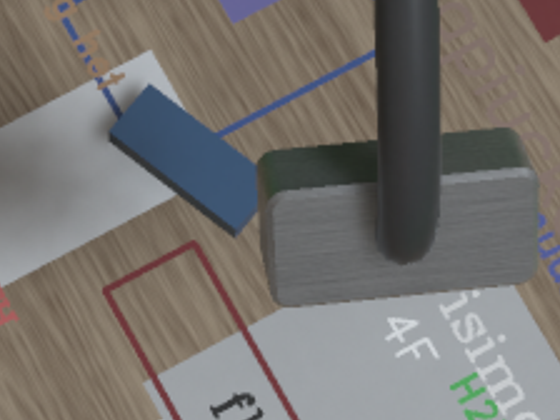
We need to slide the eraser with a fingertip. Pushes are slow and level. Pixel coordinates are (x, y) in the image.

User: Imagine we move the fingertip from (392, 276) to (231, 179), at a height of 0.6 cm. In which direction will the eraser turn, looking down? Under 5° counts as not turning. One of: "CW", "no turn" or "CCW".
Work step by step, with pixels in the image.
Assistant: In the image, it goes mostly left.
The center of mass is at (192, 161).
The push's line passes through the center of mass.
Pushing left, through the center of mass, slides it with almost no turn.
Answer: no turn
